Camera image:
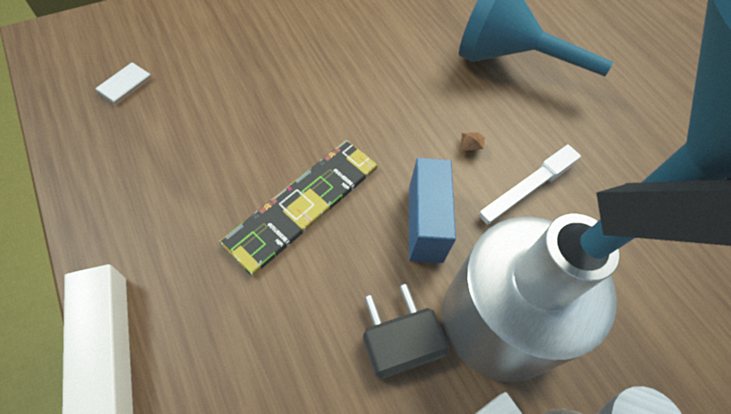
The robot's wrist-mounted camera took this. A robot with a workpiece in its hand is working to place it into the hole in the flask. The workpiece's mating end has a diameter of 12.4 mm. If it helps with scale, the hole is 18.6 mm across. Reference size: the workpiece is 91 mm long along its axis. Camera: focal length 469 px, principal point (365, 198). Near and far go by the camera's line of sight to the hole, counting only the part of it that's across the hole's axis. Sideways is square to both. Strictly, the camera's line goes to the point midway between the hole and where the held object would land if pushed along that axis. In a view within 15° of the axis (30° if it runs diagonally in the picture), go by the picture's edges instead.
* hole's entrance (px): (583, 245)
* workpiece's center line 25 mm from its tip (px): (646, 205)
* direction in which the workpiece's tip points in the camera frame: [-0.19, 0.53, 0.82]

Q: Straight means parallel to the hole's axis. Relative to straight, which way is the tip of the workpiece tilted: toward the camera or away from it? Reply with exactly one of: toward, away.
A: toward

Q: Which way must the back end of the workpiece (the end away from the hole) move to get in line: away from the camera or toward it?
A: Toward it
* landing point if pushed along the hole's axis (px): (582, 255)

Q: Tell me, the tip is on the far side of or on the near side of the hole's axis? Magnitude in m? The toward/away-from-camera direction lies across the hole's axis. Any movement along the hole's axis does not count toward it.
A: 0.0032 m to the near side

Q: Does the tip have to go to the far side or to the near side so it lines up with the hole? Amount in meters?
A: 0.0032 m to the far side
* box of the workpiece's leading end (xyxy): [580, 232, 608, 259]
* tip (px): (594, 245)
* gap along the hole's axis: 0.0087 m
